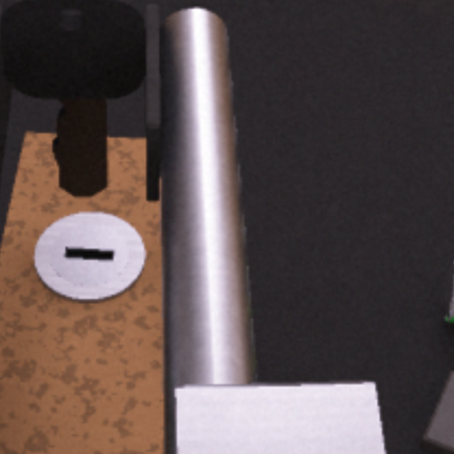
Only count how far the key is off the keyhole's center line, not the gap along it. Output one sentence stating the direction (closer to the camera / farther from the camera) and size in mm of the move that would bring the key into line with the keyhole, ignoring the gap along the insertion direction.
Move it 4.0 mm farther from the camera.

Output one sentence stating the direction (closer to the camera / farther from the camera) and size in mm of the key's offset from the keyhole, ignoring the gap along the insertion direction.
The key is 4.0 mm closer to the camera.

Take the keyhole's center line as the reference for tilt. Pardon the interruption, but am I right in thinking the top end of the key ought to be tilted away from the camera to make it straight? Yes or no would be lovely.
Yes
